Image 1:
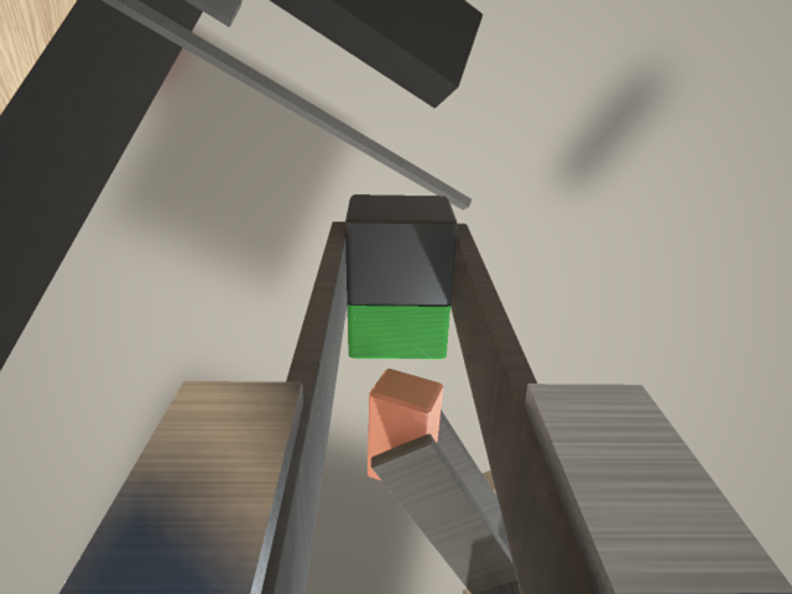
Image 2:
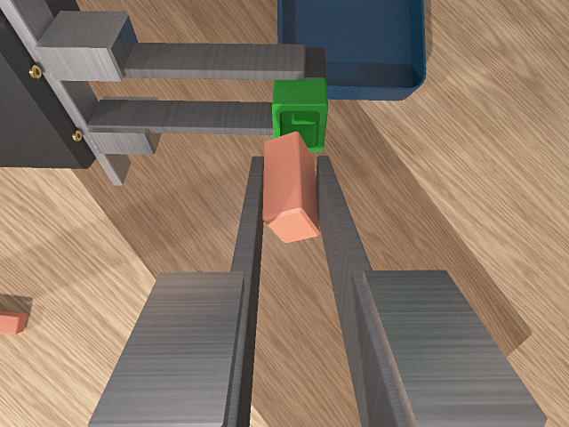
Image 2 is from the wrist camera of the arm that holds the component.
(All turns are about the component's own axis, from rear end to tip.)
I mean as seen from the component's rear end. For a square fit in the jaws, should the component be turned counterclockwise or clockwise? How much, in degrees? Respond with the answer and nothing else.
Clockwise, 24.5°

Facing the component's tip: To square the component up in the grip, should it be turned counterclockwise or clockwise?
Counterclockwise

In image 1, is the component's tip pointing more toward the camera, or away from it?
Toward

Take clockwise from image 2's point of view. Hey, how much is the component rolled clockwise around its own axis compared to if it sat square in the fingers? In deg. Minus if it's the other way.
-24.5
